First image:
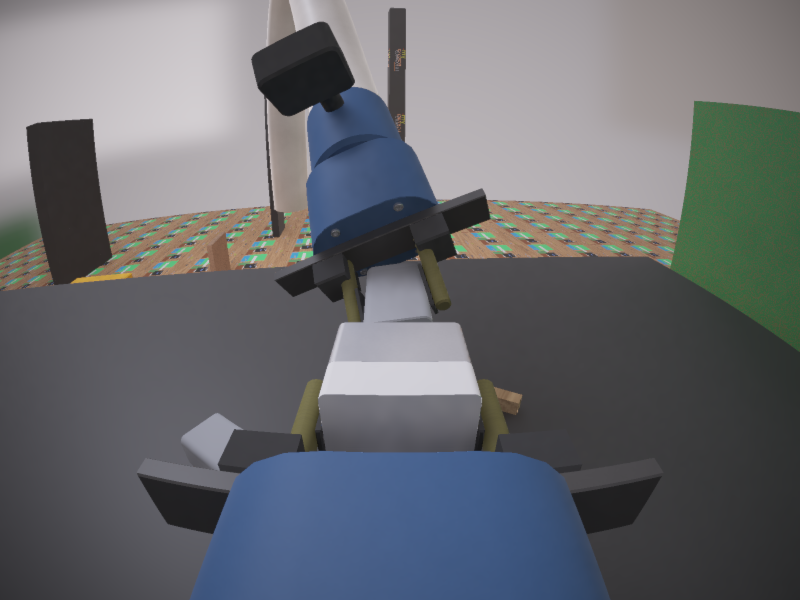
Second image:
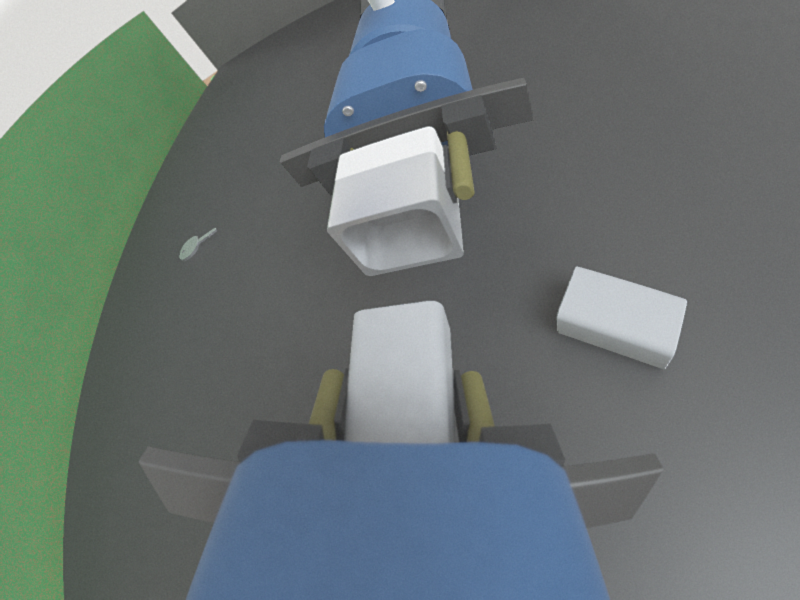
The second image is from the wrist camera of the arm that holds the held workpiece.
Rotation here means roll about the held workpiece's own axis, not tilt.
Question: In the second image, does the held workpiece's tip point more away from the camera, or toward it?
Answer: Away
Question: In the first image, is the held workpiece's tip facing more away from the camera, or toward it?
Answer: Toward
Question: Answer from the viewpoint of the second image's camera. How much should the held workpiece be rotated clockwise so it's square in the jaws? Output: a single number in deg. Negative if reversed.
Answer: 15
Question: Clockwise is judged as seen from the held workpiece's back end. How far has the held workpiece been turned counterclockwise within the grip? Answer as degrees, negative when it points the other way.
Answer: 15
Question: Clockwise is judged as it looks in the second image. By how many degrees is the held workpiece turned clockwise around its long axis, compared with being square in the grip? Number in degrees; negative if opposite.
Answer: -15
